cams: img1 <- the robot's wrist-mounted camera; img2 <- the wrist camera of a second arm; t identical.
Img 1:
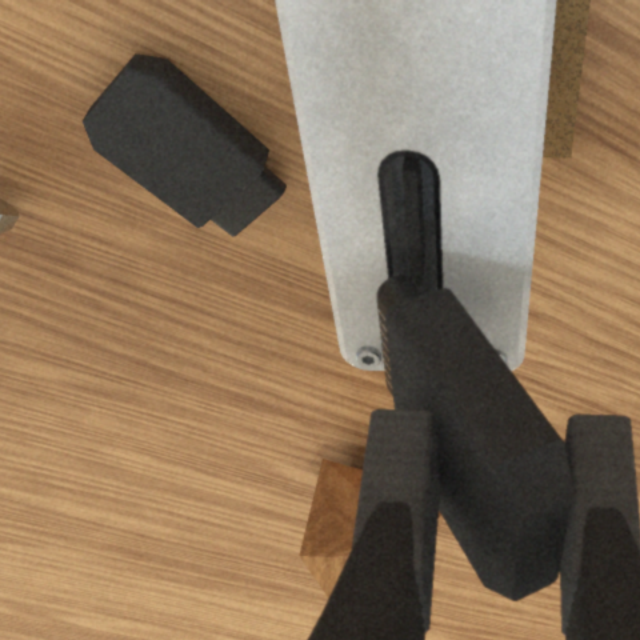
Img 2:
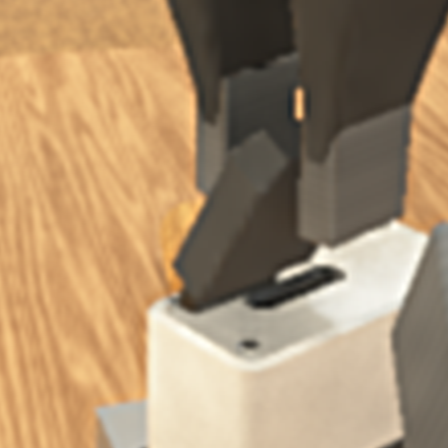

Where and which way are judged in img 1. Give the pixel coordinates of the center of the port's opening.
(412, 235)

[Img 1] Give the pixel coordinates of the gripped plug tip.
(399, 336)

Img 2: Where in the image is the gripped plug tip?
(226, 288)

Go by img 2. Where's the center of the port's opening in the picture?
(294, 286)

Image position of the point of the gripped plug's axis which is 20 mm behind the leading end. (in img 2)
(262, 229)

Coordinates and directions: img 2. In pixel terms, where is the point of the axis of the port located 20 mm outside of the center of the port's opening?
(301, 204)

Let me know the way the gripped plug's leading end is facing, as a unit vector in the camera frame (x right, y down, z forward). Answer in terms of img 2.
[-0.29, 0.58, 0.76]

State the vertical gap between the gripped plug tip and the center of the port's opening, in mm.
4.1

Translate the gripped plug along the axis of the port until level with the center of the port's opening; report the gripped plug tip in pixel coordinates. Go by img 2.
(226, 305)

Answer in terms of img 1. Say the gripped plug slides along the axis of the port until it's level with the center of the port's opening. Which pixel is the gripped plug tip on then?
(401, 320)

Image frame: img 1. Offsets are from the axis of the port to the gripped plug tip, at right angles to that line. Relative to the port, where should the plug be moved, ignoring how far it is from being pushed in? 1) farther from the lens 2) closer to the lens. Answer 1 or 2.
2

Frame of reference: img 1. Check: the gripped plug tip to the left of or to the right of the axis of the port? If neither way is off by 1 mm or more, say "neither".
neither

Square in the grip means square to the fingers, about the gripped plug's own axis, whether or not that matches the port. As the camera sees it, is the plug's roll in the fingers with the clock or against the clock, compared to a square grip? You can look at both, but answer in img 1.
with the clock

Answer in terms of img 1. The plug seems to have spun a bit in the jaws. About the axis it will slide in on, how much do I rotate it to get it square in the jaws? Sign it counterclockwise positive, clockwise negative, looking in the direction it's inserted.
1.9°

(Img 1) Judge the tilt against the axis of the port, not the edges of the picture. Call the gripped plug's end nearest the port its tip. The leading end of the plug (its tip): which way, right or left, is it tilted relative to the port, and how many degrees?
Left, 28.3°

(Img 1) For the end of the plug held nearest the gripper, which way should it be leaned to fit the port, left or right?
left

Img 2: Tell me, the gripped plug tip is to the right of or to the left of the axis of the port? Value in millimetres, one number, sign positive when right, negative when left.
-14.8

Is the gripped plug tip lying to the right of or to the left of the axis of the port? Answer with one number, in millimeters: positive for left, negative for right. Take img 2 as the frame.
14.8
